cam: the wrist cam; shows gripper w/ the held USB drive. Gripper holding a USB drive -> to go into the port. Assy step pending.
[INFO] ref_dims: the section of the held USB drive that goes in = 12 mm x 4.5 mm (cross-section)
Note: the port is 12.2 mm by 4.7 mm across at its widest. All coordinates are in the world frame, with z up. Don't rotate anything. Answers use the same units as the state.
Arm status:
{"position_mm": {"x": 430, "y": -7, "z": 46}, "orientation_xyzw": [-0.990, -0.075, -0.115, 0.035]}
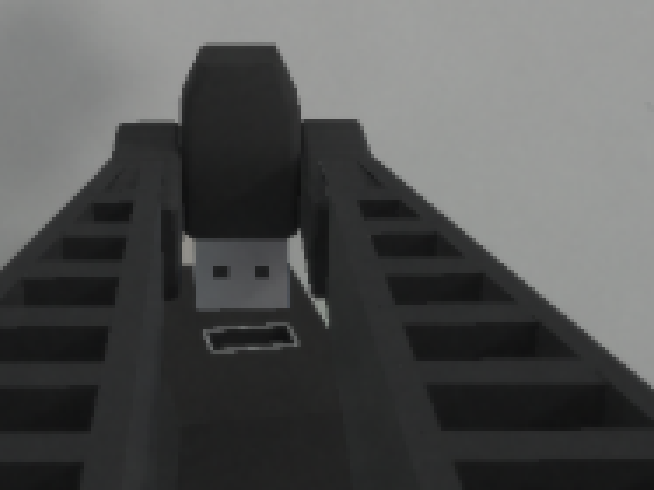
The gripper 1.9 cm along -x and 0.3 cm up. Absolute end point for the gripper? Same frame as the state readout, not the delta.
{"x": 411, "y": -7, "z": 49}
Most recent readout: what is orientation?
[-0.990, -0.075, -0.115, 0.035]
